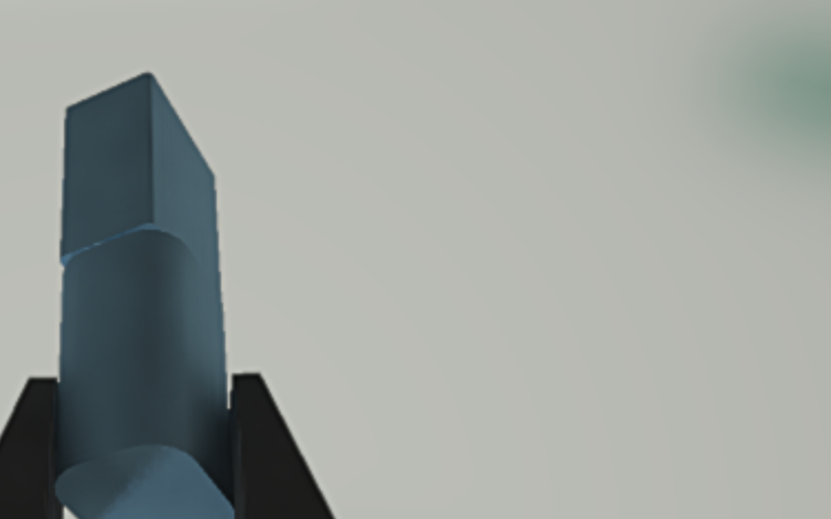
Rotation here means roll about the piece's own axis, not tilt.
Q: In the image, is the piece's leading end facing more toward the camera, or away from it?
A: Away
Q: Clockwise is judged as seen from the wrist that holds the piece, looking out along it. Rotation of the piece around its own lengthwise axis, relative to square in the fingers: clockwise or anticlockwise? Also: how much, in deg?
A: 26° anticlockwise
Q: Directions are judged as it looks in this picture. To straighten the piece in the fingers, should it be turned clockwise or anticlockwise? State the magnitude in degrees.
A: 26° clockwise
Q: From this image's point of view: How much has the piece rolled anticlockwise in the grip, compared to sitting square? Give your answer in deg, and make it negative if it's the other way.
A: 26
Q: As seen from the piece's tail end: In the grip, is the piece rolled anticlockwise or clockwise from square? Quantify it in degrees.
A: 26° anticlockwise
